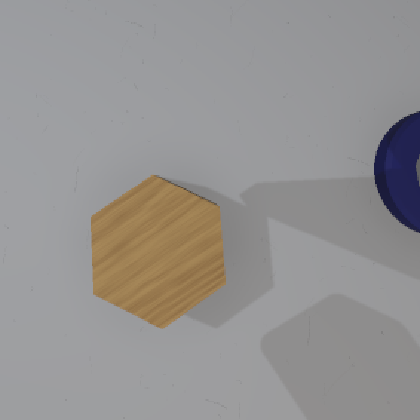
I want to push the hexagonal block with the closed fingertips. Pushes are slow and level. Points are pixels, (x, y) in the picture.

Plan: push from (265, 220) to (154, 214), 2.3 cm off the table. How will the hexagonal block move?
It slides, and turns counterclockwise by about 40° (seen from above).
